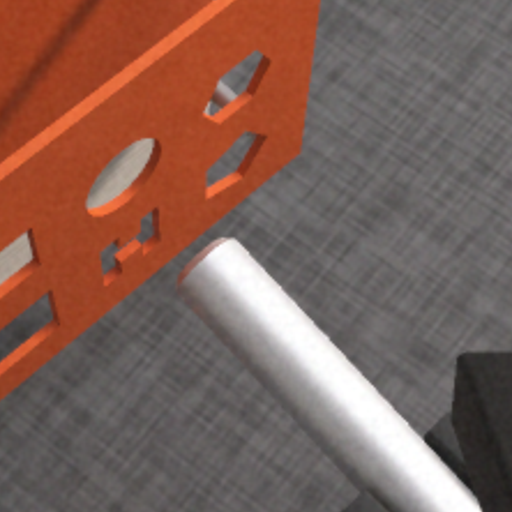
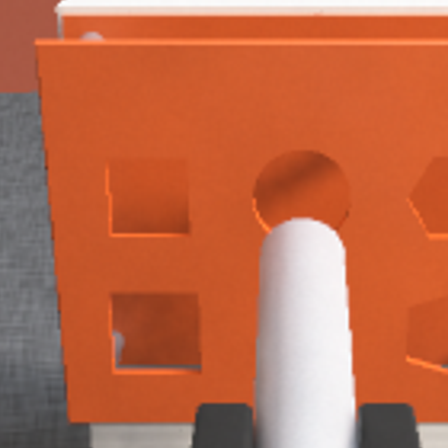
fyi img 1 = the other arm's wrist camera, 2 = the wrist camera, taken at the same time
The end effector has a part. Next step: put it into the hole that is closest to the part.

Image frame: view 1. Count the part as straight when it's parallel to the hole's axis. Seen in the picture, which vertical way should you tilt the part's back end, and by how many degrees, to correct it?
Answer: Up, 3.4°
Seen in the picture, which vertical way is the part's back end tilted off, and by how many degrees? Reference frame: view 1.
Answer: Down, 3.4°
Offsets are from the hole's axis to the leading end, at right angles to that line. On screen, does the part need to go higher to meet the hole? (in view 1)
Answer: Yes
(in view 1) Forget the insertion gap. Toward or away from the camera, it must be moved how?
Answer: Toward the camera
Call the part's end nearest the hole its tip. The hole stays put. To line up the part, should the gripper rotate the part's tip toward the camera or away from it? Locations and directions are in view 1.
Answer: Rotate the tip 9.5° away from the camera.
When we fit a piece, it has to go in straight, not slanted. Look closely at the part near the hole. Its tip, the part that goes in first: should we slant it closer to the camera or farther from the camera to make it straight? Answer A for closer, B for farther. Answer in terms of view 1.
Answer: B
